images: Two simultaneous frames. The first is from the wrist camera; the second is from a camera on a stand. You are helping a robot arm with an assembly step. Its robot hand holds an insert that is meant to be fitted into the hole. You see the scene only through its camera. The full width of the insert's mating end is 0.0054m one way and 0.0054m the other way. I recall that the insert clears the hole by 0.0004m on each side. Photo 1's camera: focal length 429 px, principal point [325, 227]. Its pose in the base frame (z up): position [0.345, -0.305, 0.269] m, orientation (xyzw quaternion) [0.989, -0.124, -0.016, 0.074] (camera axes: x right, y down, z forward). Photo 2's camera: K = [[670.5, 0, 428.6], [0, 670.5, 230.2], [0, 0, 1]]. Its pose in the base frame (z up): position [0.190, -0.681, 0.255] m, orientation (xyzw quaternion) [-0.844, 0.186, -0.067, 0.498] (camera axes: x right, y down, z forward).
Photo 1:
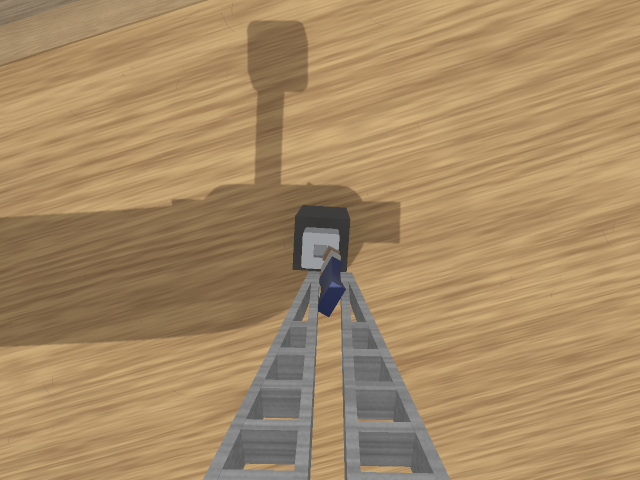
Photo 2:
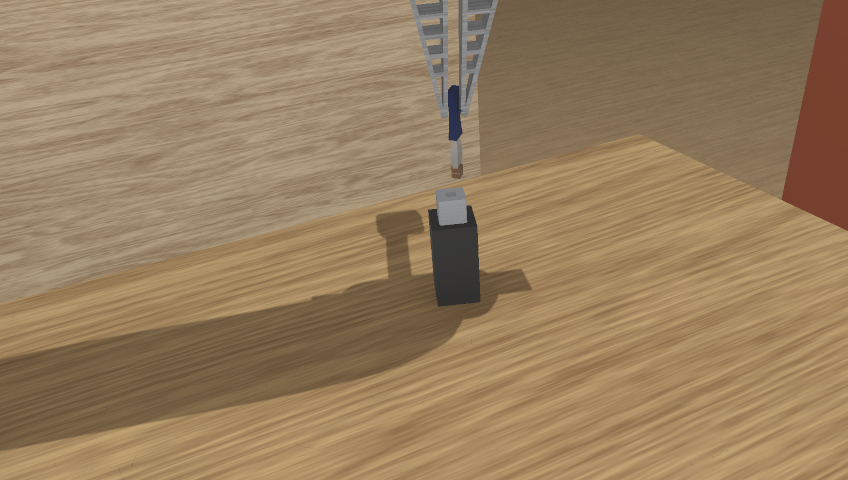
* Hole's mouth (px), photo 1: [320, 251]
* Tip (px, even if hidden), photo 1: [330, 252]
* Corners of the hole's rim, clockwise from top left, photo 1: [314, 244], [327, 245], [326, 258], [313, 257]
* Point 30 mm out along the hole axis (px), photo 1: [318, 266]
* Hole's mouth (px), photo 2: [450, 194]
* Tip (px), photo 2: [457, 176]
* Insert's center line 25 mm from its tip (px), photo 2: [455, 138]
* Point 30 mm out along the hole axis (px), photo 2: [447, 148]
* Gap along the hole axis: 10.6 mm
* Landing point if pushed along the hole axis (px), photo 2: [458, 192]
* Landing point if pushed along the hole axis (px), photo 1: [330, 248]
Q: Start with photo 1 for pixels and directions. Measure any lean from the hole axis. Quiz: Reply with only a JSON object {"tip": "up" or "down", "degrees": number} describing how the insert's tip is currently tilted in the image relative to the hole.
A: {"tip": "up", "degrees": 3}
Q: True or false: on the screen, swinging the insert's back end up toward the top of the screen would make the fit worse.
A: False
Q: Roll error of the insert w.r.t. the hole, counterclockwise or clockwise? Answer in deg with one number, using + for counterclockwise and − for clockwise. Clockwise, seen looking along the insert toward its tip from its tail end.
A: -26
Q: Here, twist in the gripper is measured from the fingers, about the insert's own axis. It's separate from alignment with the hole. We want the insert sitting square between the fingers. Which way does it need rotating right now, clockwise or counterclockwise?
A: It needs rotating counterclockwise, by 29°.
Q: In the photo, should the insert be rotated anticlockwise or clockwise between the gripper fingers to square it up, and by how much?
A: It should be rotated 29° anticlockwise between the fingers.
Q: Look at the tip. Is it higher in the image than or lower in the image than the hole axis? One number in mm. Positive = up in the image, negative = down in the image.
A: 1.5
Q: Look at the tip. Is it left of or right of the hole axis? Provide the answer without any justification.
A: Right
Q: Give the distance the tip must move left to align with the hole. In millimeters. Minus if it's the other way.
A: 5.0
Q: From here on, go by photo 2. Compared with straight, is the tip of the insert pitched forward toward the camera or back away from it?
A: The tip is pitched back away from the camera.
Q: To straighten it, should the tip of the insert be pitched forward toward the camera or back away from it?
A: The tip should be pitched forward toward the camera.
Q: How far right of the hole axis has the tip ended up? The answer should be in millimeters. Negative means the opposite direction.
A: 4.7
